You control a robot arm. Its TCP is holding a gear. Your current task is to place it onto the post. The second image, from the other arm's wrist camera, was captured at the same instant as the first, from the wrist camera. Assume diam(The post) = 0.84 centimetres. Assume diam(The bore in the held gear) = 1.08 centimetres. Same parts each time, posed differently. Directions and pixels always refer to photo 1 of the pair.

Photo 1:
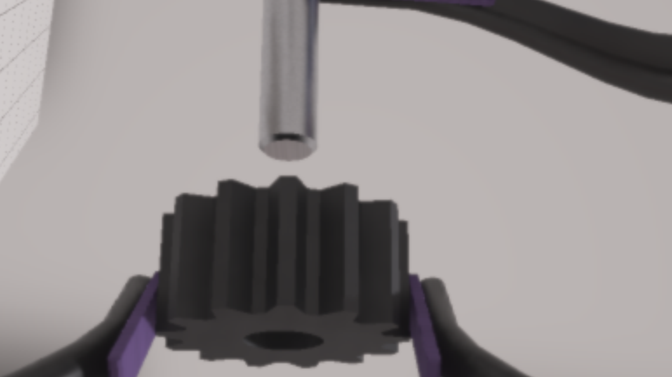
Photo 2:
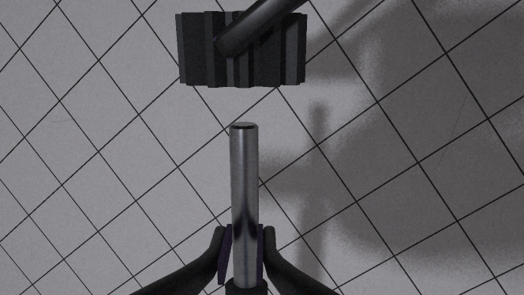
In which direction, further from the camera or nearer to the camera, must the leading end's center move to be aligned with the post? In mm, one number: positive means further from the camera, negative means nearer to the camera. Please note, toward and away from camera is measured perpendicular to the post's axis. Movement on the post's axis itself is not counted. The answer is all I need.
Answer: 0.0

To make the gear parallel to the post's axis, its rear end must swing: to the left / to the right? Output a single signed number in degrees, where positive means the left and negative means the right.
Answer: 0

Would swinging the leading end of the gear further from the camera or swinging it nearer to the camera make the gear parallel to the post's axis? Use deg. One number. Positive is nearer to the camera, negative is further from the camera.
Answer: 0

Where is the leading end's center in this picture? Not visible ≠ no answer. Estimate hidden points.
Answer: (286, 224)

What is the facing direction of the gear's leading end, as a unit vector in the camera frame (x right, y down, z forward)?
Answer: [0.01, -0.95, 0.30]

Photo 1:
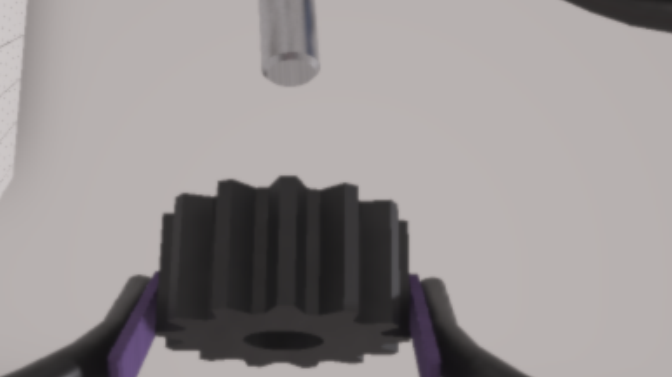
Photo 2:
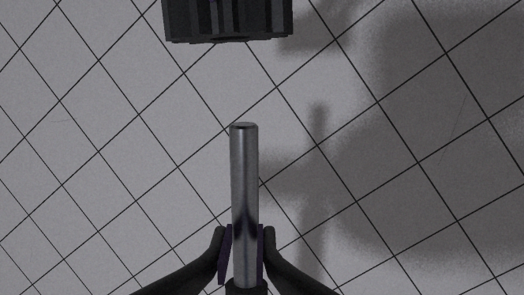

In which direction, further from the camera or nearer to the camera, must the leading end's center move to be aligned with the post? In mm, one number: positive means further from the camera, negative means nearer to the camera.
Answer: -3.3

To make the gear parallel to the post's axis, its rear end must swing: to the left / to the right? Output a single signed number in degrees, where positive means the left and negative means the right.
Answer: -4

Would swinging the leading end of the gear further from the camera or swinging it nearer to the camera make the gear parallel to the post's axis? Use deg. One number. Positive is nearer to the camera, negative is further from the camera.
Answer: -3

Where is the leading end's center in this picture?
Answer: (286, 224)

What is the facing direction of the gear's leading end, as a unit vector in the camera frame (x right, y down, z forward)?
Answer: [0.01, -0.95, 0.30]

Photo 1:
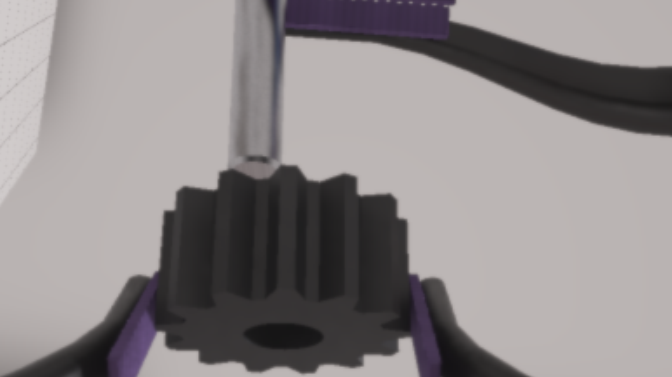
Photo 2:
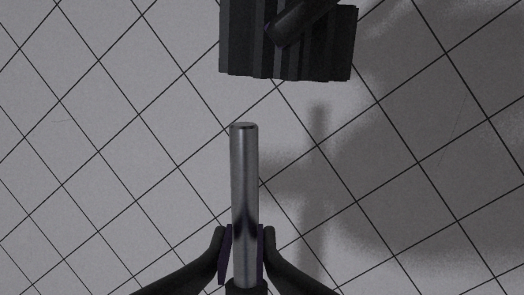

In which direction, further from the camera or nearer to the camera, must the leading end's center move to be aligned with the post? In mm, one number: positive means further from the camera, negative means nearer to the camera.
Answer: 11.3

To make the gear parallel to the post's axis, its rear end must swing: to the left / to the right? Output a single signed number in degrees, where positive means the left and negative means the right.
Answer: 0

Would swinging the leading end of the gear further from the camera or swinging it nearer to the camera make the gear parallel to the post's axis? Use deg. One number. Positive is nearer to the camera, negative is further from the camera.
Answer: 3

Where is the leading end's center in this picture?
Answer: (286, 224)

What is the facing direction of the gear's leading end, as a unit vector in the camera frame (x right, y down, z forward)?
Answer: [0.00, -0.92, 0.38]
